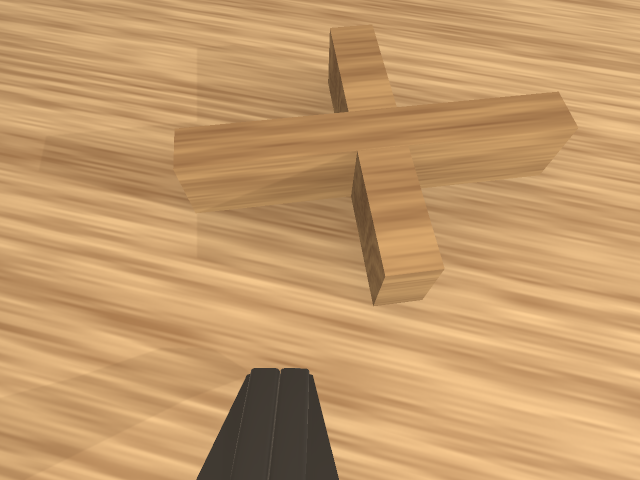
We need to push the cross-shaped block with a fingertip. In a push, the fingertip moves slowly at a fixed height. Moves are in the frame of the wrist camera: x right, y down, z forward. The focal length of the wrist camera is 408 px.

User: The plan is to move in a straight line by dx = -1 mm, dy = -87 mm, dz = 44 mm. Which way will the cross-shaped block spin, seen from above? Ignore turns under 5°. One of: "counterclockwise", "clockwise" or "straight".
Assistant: clockwise

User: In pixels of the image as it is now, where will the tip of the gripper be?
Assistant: (288, 113)

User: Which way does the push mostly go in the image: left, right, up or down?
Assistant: up

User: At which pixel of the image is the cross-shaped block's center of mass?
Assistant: (372, 154)

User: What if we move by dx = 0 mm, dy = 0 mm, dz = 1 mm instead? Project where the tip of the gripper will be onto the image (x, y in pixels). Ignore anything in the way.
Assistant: (280, 375)
